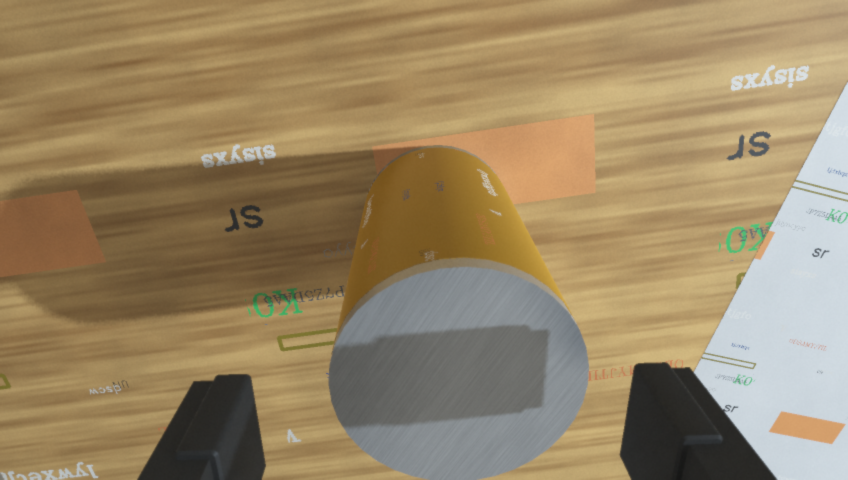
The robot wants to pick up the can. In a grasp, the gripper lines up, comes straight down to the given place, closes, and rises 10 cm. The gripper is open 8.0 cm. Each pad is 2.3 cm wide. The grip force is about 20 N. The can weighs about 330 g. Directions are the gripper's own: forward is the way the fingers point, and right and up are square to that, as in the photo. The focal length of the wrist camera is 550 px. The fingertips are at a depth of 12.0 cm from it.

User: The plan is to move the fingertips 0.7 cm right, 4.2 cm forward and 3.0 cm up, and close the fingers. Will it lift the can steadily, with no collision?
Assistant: No
